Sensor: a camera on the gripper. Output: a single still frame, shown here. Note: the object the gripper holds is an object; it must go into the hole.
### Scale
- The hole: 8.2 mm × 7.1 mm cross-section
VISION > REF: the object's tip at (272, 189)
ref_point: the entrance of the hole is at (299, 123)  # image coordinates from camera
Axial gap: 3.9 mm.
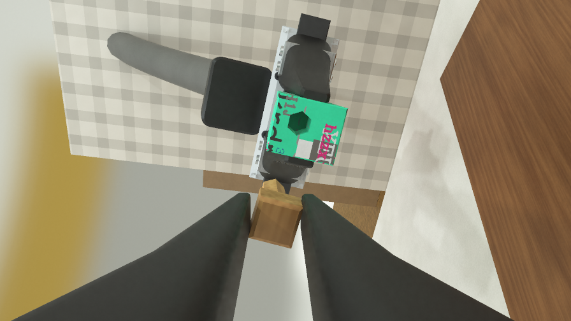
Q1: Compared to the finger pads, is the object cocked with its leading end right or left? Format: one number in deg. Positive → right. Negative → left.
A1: -3

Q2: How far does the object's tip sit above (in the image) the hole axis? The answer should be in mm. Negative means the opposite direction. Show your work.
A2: Leading end at (272, 189), hole at (299, 123)
Gap along the axis ≈ 3.9 mm
Pushed straight in, it lands at (272, 186)
Its miss has a component of 63.2 px down in the image
Scale that way ≈ 2.99 px/mm
Offset = 63.2 / 2.99 = 21.1 mm
Final answer: -21.1

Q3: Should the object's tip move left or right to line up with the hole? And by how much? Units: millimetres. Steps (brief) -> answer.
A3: Leading end at (272, 189), hole at (299, 123)
Gap along the axis ≈ 3.9 mm
Pushed straight in, it lands at (272, 186)
Its miss has a component of 27.4 px left
Scale that way ≈ 3.04 px/mm
Offset = 27.4 / 3.04 = 9.0 mm
Final answer: Right, 9.0 mm

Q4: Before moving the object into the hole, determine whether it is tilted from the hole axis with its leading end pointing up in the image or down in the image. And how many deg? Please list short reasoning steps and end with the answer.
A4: Leading end at (272, 189)
30 mm back along its center line: (275, 219)
If it were straight, that would be at (271, 220)
The difference has a component of 1.2 px up in the image
At about 3.81 px/mm, that's 1.2 / 3.81 = 0.3 mm
Its rear end leans asin(0.3 / 30) = 1° that way, so its leading end points down in the image
Final answer: Down, 1°

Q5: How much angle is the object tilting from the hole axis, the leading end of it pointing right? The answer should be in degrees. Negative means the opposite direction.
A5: -2

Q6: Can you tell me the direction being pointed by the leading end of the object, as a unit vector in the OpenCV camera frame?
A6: [-0.06, -0.18, 0.98]
